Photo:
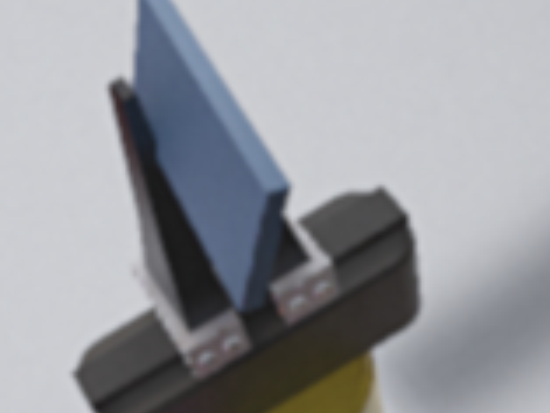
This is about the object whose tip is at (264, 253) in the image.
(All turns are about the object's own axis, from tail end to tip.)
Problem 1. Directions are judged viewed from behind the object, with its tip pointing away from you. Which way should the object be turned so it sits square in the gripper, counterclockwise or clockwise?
clockwise
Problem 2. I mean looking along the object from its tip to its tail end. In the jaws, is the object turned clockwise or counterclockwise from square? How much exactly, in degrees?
clockwise, 20 degrees
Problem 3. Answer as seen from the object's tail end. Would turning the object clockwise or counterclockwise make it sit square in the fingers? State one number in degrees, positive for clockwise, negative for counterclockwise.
20
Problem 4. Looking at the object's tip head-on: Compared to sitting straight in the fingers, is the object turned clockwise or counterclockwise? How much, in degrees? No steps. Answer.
clockwise, 20 degrees
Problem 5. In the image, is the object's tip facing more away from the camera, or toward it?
toward
